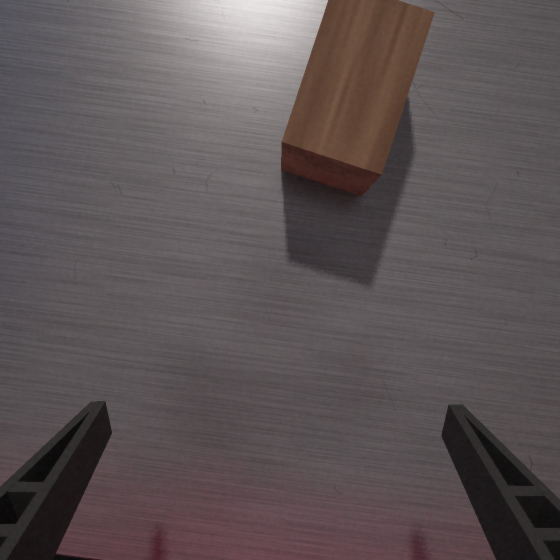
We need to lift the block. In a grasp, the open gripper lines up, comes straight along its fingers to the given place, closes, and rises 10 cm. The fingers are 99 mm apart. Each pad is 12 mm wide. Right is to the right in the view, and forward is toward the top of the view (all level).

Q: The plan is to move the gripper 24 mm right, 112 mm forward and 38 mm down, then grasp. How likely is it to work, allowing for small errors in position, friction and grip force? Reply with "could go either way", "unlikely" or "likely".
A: likely
